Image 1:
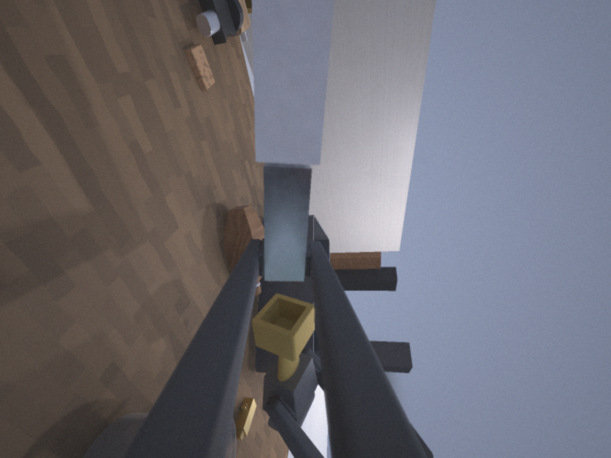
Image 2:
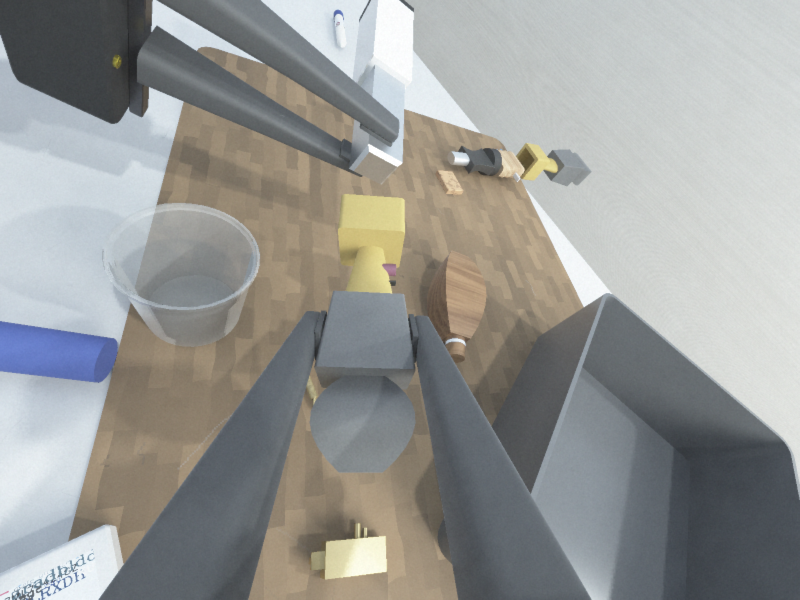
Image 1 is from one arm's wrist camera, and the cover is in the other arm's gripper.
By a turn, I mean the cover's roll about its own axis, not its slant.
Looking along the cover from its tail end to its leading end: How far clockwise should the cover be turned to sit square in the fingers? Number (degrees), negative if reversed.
0
